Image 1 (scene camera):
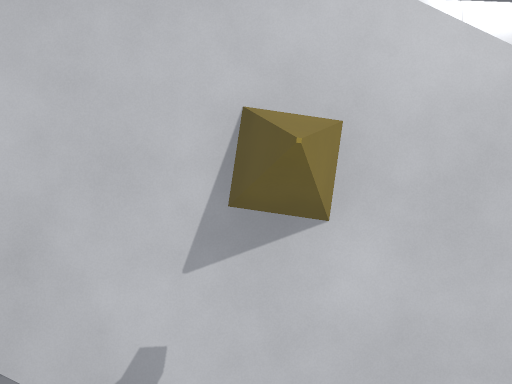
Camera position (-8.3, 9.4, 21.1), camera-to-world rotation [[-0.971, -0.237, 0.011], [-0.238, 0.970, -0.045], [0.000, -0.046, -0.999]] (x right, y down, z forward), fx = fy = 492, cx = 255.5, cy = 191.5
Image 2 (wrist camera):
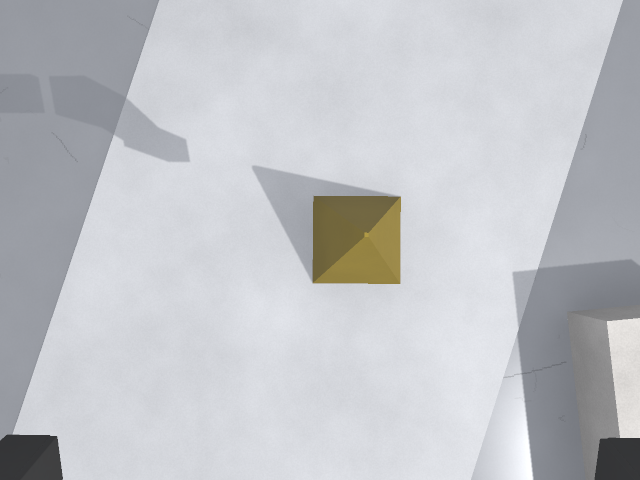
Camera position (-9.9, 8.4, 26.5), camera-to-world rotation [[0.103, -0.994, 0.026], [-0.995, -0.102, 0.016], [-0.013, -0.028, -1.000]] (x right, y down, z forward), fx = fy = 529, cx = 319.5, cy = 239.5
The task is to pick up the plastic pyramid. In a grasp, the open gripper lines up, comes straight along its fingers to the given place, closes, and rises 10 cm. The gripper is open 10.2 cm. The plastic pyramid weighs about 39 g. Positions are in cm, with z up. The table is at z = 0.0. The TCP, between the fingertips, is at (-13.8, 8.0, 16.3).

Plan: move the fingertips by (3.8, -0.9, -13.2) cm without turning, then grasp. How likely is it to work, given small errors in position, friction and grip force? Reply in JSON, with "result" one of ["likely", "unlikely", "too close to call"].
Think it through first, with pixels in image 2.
Open fingertips: (239, 259) and (470, 259)
Their height above the table: 3.0 cm
Way in: clear.
The fingers overlap it by 1.2 cm from their tips.
Width at the pads: 2.4 cm
Once gripped, the pads press on it about 20° from head-on.
Weight: about 39 g
Center of mass: (358, 238)
The pads can hold that.
Answer: {"result": "likely"}
